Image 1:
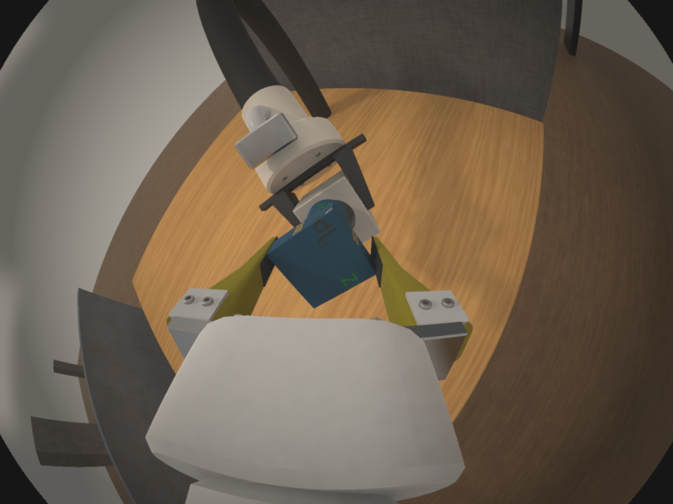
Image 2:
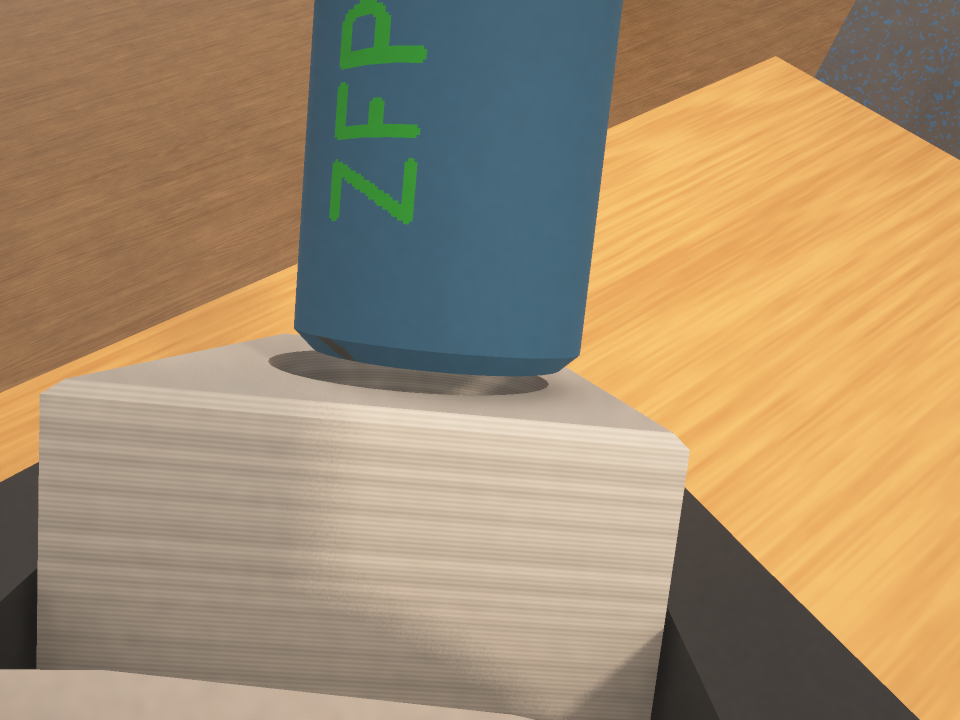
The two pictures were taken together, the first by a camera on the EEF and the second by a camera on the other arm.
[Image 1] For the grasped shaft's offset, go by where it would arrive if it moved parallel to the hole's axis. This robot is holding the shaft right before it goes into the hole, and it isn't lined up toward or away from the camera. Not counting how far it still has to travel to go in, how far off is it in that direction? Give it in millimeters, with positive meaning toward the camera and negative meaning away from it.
+2.0 mm
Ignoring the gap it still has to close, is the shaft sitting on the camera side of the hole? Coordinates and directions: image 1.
Yes
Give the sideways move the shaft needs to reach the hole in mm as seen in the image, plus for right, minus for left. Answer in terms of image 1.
+5.6 mm
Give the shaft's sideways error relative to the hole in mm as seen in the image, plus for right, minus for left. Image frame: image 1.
-5.6 mm
